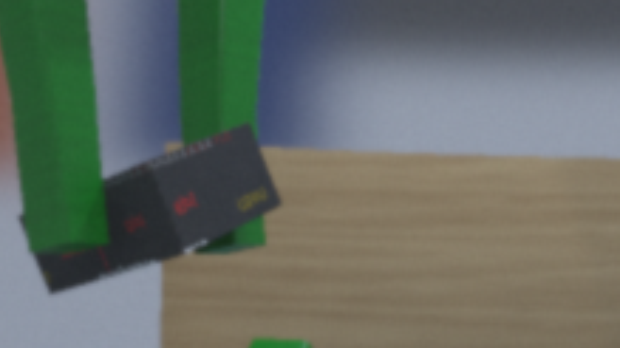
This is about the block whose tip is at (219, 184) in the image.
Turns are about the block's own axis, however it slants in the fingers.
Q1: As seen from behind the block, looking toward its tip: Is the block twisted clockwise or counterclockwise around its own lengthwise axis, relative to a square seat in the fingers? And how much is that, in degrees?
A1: Clockwise, 20°
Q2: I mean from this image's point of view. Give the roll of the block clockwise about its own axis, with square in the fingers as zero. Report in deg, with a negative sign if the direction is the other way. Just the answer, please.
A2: -20
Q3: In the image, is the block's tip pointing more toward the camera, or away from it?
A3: Toward
